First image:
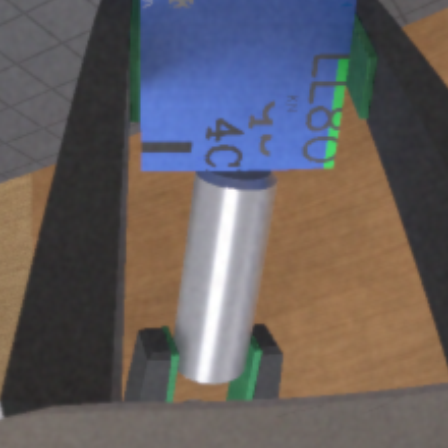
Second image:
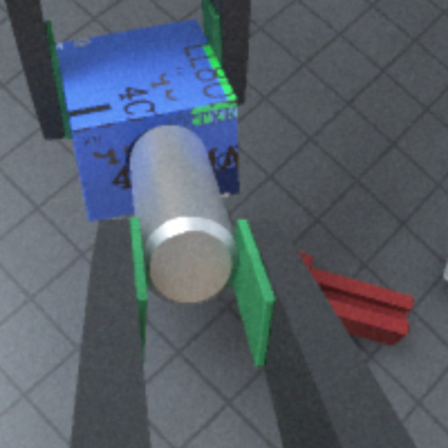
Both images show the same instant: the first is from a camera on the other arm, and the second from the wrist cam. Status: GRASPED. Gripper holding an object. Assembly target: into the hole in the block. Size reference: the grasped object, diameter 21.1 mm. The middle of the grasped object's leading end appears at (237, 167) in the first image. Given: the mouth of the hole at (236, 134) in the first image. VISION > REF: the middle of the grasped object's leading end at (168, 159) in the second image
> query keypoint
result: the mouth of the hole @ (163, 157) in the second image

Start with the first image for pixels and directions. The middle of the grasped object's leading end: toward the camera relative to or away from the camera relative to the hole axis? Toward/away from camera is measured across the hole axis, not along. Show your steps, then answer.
The first image: tip at (237, 167), hole at (236, 134)
The second image: tip at (168, 159), hole at (163, 157)
Let g be the gap along the axis, d the offset away from the first image's camera, and s the offset to the right in the first image
s ≈ 1.0 mm
In the first image it looks 8.3 mm out along the axis: 0.82 g - 0.57 d = 8.3
In the second image it looks 1.0 mm out along the axis: 0.63 g + 0.78 d + 0.03 s = 1.0
Solving: g = 7.0 mm, d = -4.4 mm
So: toward

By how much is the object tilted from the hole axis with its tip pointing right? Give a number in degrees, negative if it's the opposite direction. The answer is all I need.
3

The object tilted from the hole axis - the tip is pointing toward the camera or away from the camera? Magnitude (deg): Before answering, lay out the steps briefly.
Tip at (237, 167)
50 mm back along its center line: (212, 333)
If it were straight, that would be at (226, 301)
The difference has a component of 38.4 px toward the camera
At about 2.58 px/mm, that's 38.4 / 2.58 = 14.9 mm
Its back end leans asin(14.9 / 50) = 17° that way, so its tip points away from the camera
So: away, 17°

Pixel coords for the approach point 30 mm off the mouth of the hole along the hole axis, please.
(229, 223)

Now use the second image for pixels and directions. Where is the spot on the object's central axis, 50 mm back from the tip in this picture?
(185, 242)

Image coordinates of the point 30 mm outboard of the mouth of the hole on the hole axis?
(186, 226)

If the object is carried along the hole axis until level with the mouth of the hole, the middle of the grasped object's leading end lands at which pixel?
(163, 144)

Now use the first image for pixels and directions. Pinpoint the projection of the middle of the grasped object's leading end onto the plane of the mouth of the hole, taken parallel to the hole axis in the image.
(239, 145)
